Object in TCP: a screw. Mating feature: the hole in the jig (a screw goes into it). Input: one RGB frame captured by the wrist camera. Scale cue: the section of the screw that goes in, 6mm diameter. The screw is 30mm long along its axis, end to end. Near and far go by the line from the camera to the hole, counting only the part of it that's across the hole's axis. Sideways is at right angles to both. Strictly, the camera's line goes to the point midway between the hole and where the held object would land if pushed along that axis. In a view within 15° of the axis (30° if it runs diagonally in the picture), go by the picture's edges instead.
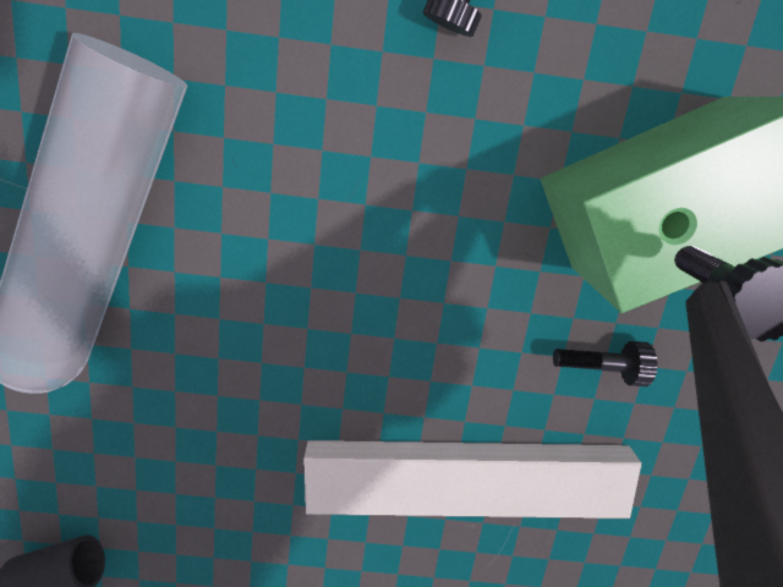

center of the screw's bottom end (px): x=686, y=257
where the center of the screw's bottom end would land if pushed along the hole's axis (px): x=670, y=249

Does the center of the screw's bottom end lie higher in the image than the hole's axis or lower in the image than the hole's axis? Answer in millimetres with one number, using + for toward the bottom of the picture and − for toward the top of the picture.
5.3
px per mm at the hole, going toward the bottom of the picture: 4.5
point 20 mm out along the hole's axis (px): x=727, y=248
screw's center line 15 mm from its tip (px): x=725, y=278
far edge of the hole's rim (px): x=689, y=232
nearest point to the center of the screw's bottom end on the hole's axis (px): x=694, y=234
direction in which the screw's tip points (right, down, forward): [-0.01, -0.34, 0.94]
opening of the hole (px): x=678, y=226

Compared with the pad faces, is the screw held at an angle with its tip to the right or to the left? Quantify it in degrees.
0.0 degrees
